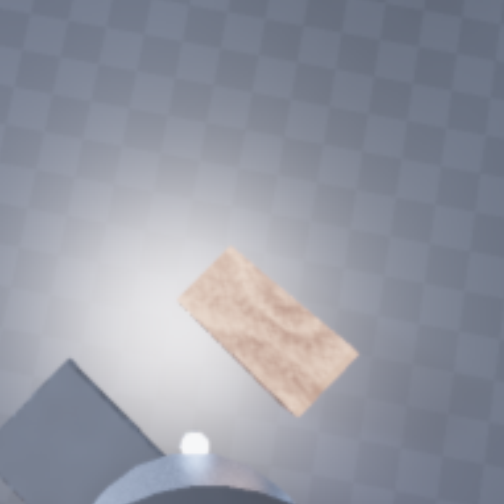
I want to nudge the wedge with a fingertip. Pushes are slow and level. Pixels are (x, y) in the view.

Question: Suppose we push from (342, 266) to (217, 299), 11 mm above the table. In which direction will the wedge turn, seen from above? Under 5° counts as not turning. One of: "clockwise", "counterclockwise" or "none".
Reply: counterclockwise
